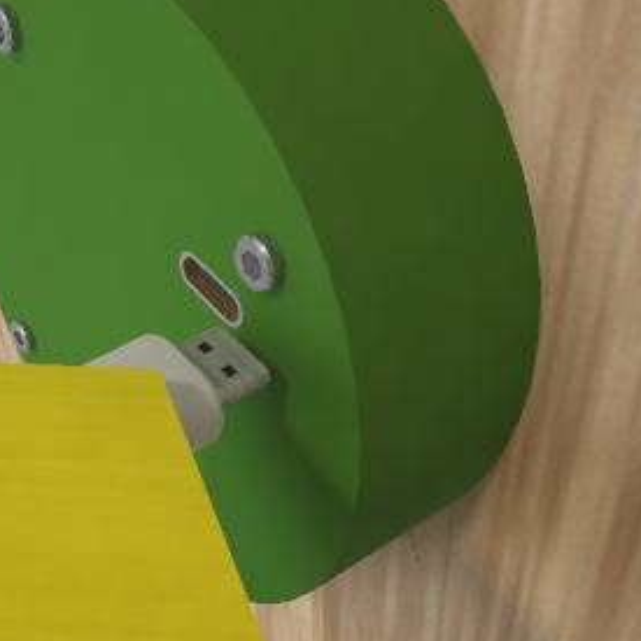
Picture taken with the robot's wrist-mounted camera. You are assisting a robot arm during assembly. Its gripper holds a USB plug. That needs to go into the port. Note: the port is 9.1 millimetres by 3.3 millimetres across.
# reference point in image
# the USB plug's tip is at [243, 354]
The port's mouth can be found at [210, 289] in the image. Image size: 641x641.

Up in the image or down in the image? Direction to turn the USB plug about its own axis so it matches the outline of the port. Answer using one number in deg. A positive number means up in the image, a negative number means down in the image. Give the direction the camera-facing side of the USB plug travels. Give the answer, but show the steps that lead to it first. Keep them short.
Across its tip, its midline runs from [216, 329] to [271, 380]
Matched to the port, that would run from [217, 327] to [271, 382]
So it's rolled about 4° up in the image
Answer: -4
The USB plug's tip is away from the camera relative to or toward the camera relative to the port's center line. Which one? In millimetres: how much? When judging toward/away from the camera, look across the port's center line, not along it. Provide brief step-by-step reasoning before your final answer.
Tip at [243, 354], port at [210, 289]
Gap along the axis ≈ 2.5 mm
Pushed straight in, it lands at [263, 343]
Its miss has a component of 24.8 px toward the camera
Scale that way ≈ 5.4 px/mm
Offset = 24.8 / 5.4 = 4.6 mm
Answer: 4.6 mm toward
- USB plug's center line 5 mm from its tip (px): [201, 375]
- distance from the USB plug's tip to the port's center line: 8.5 mm
